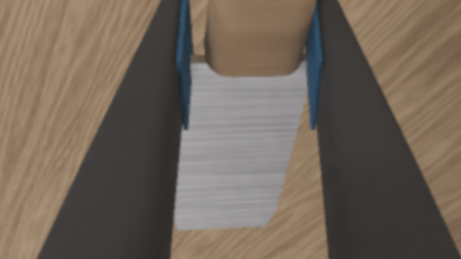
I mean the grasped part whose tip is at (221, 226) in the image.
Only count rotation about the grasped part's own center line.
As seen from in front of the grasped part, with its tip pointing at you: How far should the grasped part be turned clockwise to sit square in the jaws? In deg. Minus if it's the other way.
-7
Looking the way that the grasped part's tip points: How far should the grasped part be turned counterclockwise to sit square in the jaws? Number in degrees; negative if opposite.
-7
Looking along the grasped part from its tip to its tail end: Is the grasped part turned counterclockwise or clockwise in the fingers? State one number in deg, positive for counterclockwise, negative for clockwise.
-7
